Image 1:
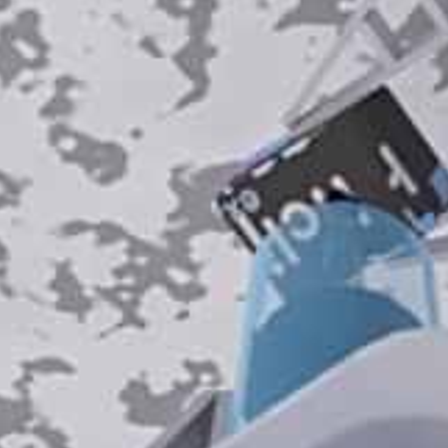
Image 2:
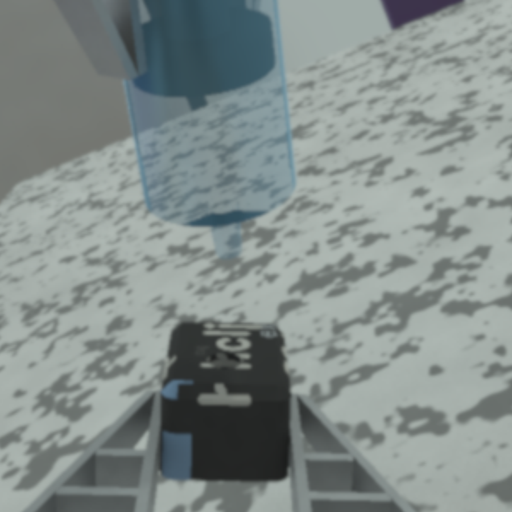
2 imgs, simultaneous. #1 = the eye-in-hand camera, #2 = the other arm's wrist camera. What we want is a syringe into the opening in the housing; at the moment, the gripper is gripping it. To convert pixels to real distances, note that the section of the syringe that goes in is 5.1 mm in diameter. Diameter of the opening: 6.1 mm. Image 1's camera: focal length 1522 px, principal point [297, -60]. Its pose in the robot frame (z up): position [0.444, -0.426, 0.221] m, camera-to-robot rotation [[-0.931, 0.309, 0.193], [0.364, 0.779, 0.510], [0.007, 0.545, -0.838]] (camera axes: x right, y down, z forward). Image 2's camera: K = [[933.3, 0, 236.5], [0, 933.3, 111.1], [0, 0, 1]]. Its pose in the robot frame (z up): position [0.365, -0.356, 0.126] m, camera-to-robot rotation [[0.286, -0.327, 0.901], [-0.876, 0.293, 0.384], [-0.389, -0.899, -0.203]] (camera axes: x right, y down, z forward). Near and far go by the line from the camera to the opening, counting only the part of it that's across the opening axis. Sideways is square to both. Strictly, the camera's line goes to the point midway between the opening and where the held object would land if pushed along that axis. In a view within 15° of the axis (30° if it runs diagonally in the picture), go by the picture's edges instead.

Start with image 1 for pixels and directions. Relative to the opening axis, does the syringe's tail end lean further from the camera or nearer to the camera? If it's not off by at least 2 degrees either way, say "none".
nearer
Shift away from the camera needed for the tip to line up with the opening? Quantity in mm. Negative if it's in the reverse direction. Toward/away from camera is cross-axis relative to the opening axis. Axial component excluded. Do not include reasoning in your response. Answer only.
7.2
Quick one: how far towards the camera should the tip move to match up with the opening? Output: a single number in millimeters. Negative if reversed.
-7.2
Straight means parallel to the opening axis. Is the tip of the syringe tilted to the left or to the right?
The tip is tilted to the left.
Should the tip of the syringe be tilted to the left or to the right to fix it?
The tip should be tilted to the right.
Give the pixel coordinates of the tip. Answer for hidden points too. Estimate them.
[342, 248]
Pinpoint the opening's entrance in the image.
[341, 207]
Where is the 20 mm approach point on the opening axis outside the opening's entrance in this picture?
[301, 270]
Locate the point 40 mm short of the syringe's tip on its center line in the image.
[342, 416]
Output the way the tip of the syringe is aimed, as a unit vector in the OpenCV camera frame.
[0.03, -0.24, 0.97]
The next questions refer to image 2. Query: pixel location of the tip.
[229, 252]
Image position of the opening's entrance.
[225, 360]
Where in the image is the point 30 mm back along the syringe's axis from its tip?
[204, 75]
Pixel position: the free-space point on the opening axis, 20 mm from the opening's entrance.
[227, 247]
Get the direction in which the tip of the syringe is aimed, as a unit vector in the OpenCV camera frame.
[0.12, 0.91, 0.39]
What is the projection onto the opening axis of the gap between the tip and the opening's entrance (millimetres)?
21.9 mm
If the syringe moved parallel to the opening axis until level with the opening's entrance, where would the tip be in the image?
[226, 381]
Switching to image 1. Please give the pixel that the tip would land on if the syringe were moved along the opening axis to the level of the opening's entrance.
[382, 181]
